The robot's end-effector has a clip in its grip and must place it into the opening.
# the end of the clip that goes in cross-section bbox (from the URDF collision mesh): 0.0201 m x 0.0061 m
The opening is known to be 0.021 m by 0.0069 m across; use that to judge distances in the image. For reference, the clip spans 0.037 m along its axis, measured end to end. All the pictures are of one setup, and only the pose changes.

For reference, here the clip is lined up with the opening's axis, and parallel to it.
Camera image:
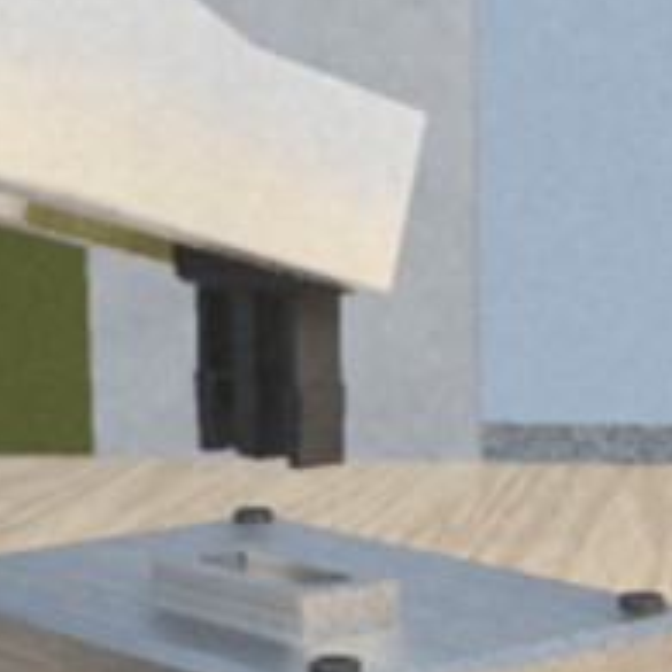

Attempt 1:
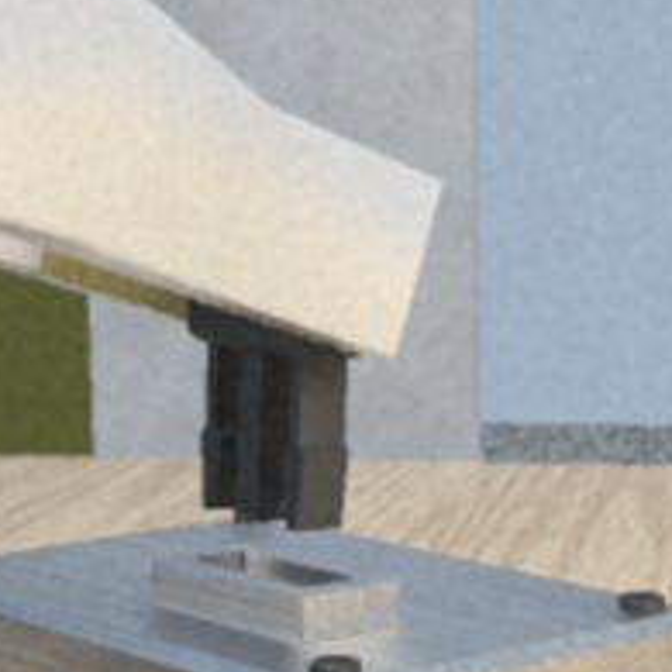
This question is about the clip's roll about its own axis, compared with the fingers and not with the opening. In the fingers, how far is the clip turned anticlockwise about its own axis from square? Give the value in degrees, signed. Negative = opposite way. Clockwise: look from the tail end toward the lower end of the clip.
0
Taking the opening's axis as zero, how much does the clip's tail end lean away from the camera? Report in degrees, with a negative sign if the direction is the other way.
2
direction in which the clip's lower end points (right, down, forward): [-0.06, 0.99, 0.11]

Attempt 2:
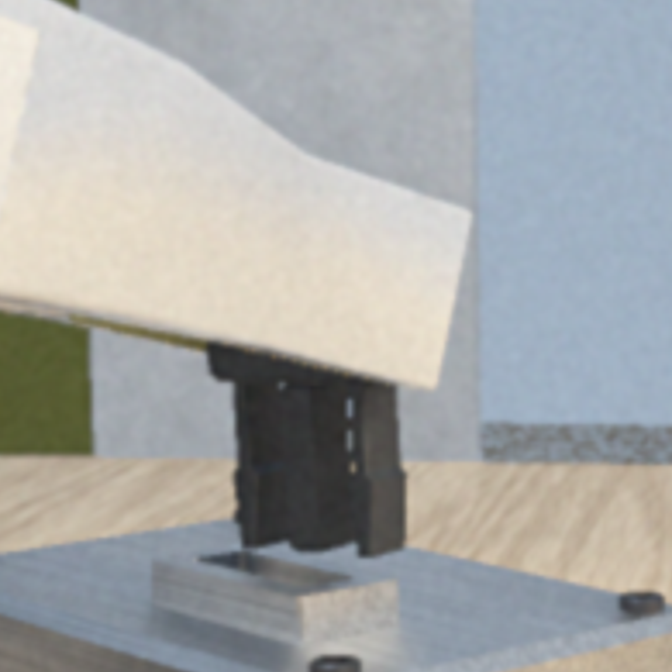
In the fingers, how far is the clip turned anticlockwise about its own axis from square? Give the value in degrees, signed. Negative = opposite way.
13
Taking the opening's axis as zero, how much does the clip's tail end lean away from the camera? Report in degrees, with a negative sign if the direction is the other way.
2
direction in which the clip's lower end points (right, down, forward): [0.03, 0.99, 0.12]

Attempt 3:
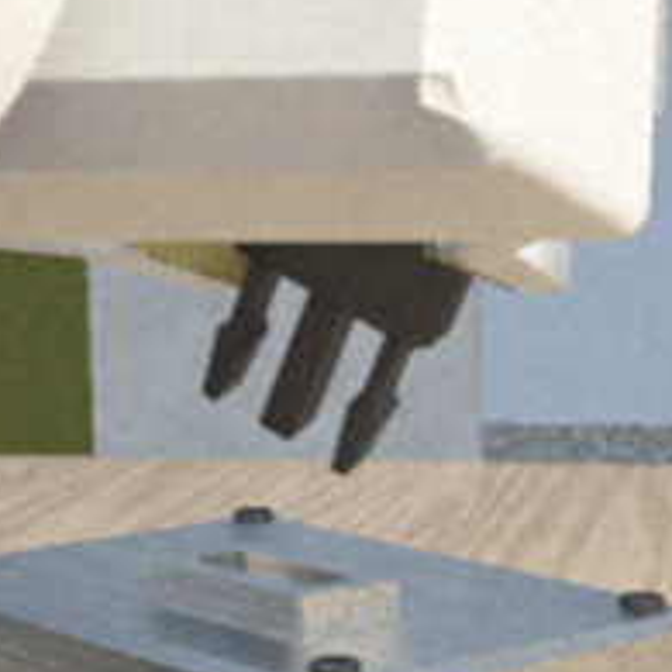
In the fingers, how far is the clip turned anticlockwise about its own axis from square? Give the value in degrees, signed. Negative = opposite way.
-5
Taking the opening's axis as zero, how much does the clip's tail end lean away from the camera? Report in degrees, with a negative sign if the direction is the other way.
-27
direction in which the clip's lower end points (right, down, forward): [-0.41, 0.77, 0.48]

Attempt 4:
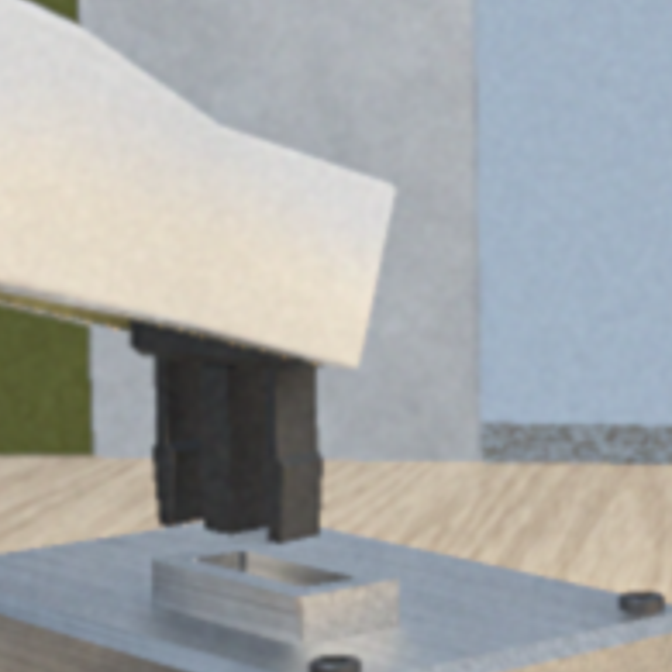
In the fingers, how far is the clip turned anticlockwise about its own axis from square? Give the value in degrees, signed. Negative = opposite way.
10
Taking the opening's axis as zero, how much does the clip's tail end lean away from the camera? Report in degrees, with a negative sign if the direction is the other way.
0
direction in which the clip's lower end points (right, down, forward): [-0.01, 0.99, 0.15]

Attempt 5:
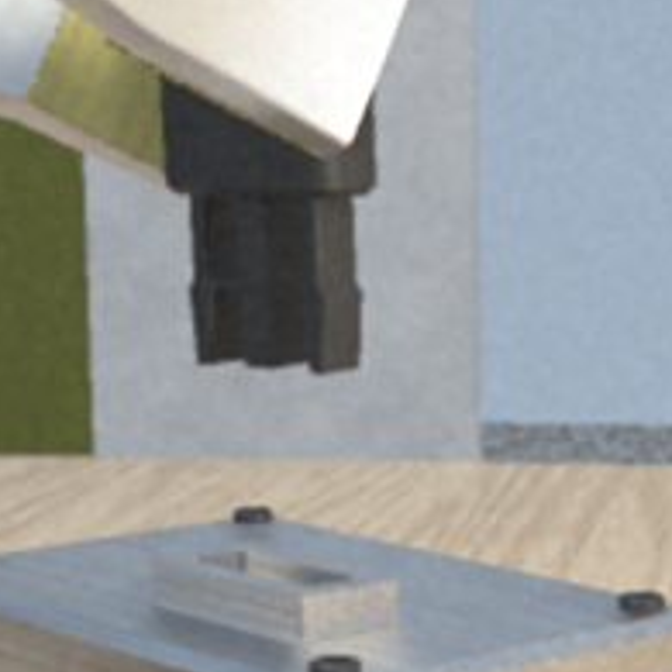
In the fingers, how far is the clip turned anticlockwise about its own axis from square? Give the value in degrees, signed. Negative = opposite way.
23
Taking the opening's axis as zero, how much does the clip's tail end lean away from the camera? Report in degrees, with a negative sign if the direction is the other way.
0
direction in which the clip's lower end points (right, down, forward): [0.01, 0.99, 0.16]

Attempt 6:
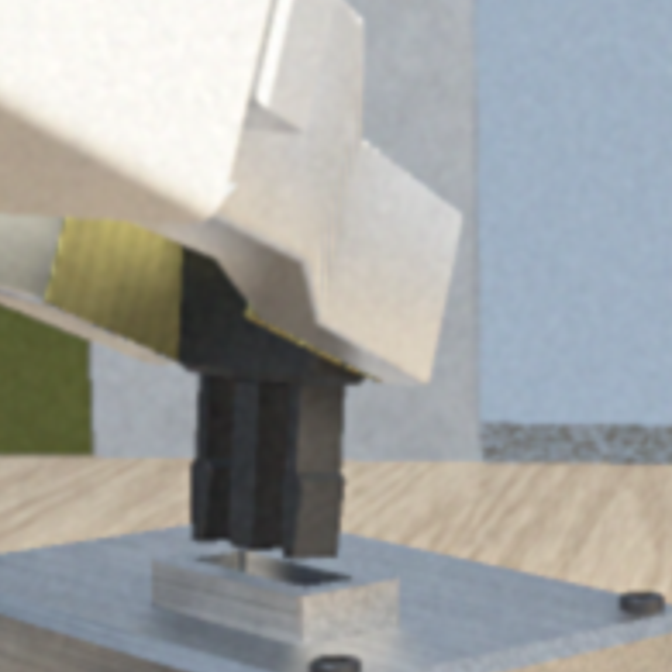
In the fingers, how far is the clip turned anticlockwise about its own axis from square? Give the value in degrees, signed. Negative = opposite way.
-16
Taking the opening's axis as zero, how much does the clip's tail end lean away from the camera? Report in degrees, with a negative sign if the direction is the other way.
5
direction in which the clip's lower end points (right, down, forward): [-0.06, 1.00, 0.06]

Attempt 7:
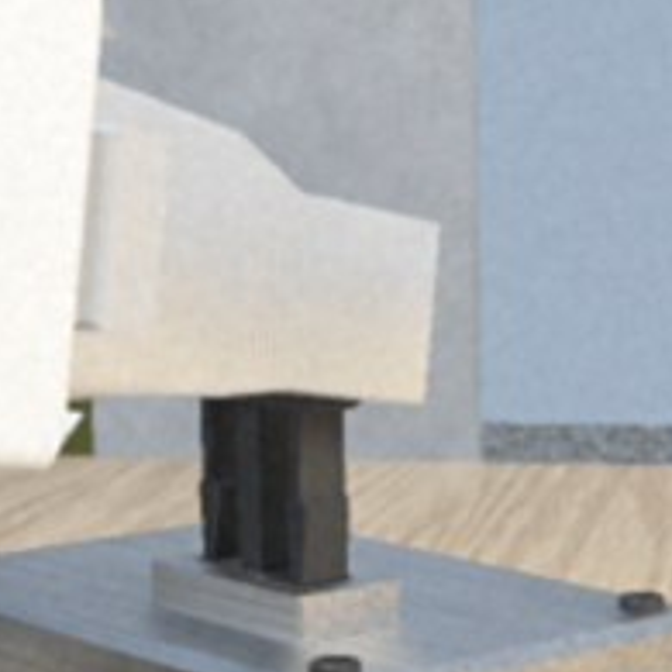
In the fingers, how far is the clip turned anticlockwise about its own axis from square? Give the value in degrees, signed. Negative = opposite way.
-11
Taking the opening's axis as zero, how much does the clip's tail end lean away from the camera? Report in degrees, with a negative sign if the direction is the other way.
0
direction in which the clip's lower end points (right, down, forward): [-0.01, 0.99, 0.15]
